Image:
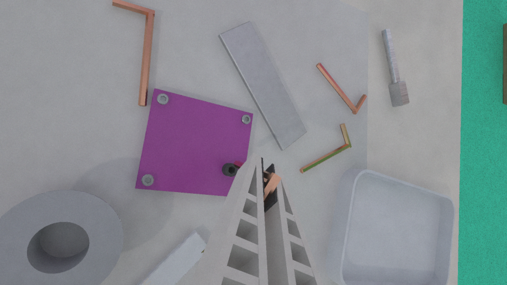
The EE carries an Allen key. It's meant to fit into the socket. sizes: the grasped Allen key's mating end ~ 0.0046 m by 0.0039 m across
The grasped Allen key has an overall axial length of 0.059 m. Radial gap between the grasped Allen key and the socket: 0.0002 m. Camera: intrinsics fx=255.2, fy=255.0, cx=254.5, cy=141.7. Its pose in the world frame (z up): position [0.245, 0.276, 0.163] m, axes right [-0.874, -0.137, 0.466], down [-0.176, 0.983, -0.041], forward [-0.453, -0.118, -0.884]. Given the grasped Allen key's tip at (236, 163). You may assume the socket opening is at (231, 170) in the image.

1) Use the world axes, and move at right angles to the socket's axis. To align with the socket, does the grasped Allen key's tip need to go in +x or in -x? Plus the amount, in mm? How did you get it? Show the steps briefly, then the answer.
Move down in the image ≈ 4.2 mm, along [-0.03, 1.00, 0.00]
Move away from the camera ≈ 0.1 mm, along [-1.00, -0.03, 0.00]
x: 4.2 × -0.03 + 0.1 × -1.0 = -0.2 mm
Final answer: -x, 0.2 mm
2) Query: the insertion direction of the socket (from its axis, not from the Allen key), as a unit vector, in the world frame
[0.00, 0.00, -1.00]
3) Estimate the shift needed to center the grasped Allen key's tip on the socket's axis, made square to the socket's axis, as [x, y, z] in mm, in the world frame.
[-0.2, 4.2, 0.0]
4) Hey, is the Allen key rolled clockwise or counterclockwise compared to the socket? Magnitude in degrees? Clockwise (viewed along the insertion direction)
Hard to tell from this view: somewhere between 54° clockwise and 18° clockwise. I'd look again from closer, or from another side.
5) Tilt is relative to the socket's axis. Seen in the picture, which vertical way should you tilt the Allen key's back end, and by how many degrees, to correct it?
Up, 6°
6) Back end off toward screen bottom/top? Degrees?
Toward screen bottom, 6°
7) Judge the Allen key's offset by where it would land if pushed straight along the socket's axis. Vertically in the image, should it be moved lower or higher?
Lower
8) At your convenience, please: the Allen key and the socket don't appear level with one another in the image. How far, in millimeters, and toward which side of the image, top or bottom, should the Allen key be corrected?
Toward the bottom, 4.2 mm
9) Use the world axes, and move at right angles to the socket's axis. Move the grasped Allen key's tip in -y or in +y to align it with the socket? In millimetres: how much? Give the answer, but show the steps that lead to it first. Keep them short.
Move down in the image ≈ 4.2 mm, along [-0.03, 1.00, 0.00]
Move away from the camera ≈ 0.1 mm, along [-1.00, -0.03, 0.00]
y: 4.2 × 1.0 + 0.1 × -0.03 = 4.2 mm
Final answer: +y, 4.2 mm
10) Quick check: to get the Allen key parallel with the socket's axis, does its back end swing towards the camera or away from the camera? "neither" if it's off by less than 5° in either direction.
Away
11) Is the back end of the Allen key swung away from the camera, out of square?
No
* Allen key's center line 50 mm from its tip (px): (267, 177)
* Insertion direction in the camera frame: [-0.47, 0.04, 0.88]
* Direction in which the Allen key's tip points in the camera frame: [-0.33, -0.04, 0.94]
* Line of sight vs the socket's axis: 23°
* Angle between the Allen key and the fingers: 37°
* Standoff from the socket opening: 7.1 mm
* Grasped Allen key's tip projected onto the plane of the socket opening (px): (232, 163)
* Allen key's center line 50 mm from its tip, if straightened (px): (282, 167)
